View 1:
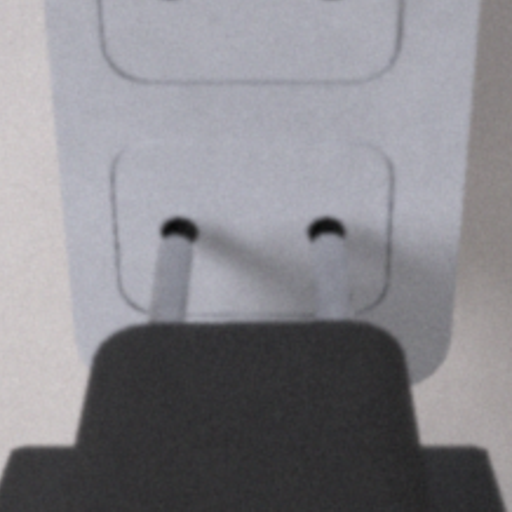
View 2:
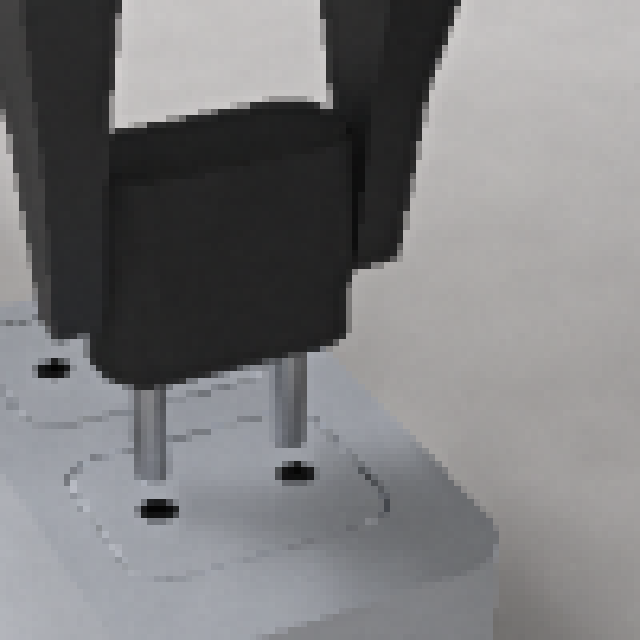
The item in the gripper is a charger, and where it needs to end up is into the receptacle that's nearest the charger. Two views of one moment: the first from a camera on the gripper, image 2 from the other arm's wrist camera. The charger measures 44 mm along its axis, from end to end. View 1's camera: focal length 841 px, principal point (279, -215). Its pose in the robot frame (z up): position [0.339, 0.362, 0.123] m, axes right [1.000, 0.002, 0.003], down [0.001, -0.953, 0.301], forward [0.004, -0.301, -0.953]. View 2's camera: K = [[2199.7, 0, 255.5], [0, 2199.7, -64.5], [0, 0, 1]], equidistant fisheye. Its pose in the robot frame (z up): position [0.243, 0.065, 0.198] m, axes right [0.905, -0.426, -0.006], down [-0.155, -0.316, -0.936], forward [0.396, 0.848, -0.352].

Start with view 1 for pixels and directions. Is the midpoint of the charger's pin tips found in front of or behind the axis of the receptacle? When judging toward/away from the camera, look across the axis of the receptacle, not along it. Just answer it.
in front
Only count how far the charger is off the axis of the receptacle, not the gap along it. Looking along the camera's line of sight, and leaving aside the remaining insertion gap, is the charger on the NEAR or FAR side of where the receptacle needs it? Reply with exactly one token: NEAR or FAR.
NEAR
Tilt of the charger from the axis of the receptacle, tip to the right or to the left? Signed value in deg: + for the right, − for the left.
-1
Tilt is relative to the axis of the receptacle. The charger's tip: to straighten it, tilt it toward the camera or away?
Toward, by 2°.
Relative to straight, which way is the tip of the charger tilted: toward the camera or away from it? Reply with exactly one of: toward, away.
away
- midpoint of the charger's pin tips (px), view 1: (252, 246)
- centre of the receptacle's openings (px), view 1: (253, 232)
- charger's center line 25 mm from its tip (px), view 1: (248, 454)
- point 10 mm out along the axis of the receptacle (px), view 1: (250, 300)
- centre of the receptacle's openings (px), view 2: (227, 491)
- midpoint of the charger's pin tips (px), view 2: (221, 459)
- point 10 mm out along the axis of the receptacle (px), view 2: (226, 425)
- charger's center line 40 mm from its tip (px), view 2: (215, 171)
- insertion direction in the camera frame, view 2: [0.01, 0.94, 0.35]
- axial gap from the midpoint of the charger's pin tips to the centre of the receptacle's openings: 3.9 mm
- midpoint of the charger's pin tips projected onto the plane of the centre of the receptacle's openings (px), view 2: (222, 484)
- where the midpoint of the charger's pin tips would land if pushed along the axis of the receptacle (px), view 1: (253, 221)
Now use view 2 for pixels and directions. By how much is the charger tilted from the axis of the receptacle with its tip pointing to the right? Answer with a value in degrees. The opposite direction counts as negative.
0
